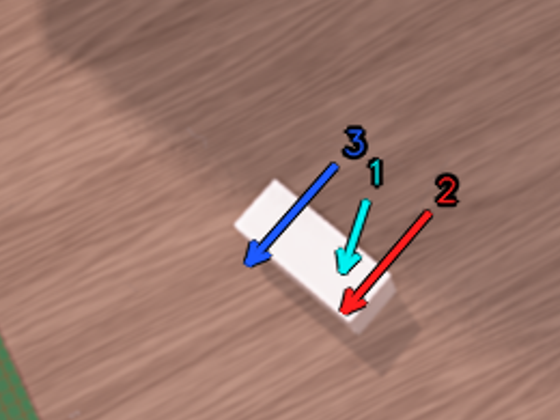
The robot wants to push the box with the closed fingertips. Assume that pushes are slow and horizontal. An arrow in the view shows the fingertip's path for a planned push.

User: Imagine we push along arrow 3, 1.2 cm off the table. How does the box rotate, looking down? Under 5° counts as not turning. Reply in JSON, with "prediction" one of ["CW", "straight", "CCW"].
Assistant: {"prediction": "CCW"}
